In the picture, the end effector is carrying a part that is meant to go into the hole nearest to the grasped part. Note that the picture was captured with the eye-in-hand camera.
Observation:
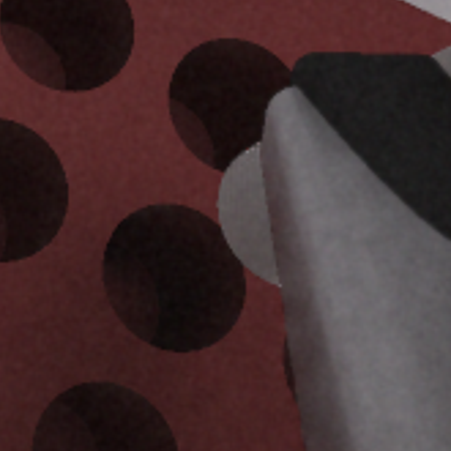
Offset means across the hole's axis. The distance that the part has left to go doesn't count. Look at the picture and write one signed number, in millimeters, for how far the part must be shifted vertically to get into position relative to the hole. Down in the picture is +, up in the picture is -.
+1.4 mm
